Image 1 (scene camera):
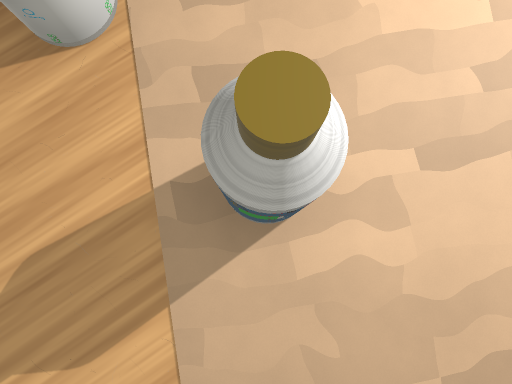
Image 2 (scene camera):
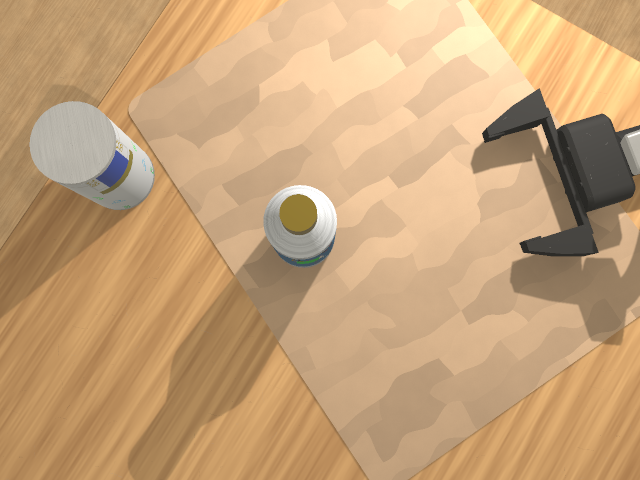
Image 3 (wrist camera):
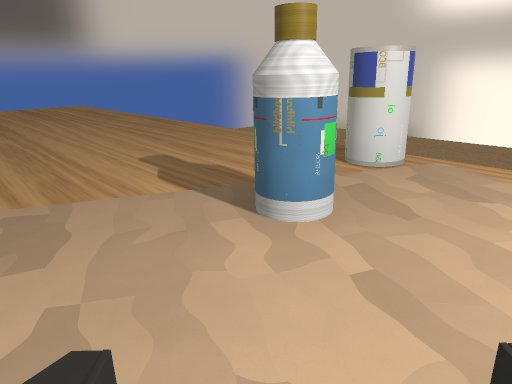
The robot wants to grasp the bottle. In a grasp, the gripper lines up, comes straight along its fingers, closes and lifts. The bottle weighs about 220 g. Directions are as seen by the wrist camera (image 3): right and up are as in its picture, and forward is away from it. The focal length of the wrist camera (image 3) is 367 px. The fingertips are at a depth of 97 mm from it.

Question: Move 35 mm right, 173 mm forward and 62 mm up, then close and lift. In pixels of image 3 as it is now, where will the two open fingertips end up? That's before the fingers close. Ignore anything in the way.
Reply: [252, 173] and [387, 170]

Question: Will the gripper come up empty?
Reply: No.

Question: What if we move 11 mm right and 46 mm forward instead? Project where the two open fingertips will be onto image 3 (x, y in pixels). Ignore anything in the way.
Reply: [189, 316] and [444, 311]

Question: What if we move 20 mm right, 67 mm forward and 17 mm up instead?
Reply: [218, 262] and [440, 257]
